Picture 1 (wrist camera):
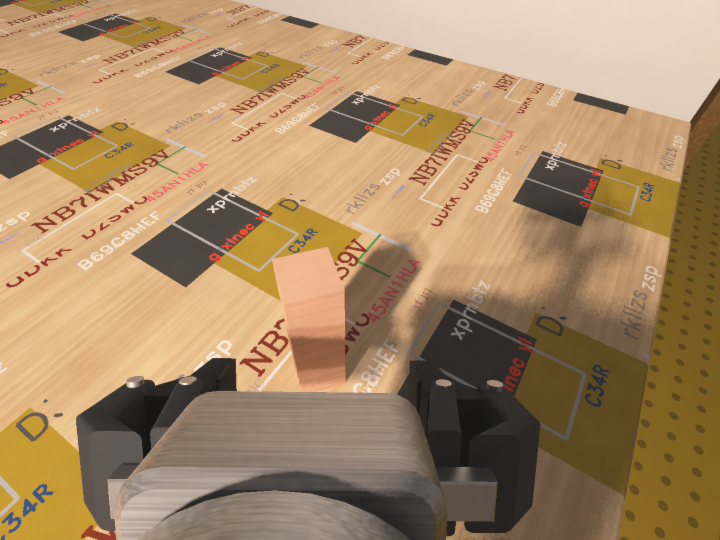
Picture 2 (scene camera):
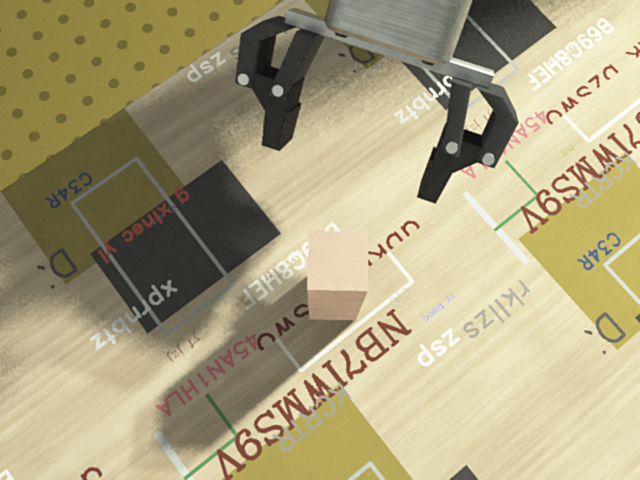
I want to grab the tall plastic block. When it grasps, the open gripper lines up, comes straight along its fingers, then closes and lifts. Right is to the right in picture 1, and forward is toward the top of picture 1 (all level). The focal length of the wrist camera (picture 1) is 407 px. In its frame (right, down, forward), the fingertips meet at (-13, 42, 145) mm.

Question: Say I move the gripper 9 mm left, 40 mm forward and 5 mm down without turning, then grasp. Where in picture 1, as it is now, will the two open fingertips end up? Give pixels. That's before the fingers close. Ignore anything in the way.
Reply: (236, 304) and (379, 306)

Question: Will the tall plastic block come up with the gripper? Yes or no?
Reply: Yes

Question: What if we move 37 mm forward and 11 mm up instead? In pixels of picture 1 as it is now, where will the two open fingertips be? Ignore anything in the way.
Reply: (249, 286) and (404, 288)

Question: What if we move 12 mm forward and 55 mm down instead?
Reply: (265, 414) and (393, 415)

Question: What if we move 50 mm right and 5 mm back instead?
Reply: (377, 402) and (551, 403)

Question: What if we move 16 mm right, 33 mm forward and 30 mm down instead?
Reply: (298, 349) and (429, 350)
